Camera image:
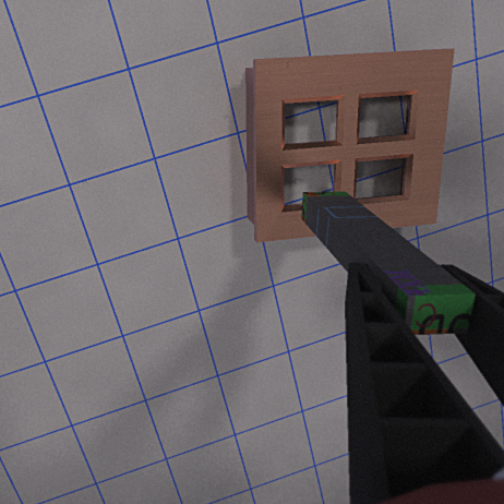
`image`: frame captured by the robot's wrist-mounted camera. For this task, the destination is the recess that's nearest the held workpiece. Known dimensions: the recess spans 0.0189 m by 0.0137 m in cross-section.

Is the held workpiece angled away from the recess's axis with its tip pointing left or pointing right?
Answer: Right
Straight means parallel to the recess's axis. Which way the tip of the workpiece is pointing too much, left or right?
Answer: It points too much to the right.
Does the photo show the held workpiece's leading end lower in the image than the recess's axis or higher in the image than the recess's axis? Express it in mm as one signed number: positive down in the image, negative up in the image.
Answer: 3.5
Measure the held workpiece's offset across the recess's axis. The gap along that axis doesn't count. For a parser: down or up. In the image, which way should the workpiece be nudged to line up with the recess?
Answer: up
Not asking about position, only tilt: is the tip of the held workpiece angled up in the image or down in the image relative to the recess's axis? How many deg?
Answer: 1° up
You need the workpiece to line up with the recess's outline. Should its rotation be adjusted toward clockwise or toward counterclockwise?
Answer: It should be adjusted toward counterclockwise.
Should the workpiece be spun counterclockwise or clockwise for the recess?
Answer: Counterclockwise
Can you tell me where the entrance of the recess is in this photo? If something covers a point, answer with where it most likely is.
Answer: (311, 186)
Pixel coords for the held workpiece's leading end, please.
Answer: (322, 204)
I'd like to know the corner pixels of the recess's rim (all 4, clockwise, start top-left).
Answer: (285, 169), (337, 164), (336, 202), (285, 207)
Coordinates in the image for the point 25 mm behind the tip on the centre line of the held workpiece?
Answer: (346, 227)
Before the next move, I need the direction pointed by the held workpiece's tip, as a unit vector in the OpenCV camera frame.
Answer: [-0.09, -0.37, 0.92]
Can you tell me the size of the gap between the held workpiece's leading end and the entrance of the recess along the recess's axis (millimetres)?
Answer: 12.5
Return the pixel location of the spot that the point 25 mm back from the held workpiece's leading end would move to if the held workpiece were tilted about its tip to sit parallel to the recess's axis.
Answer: (355, 226)
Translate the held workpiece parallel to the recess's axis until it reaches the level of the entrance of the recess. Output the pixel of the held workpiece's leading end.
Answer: (309, 195)
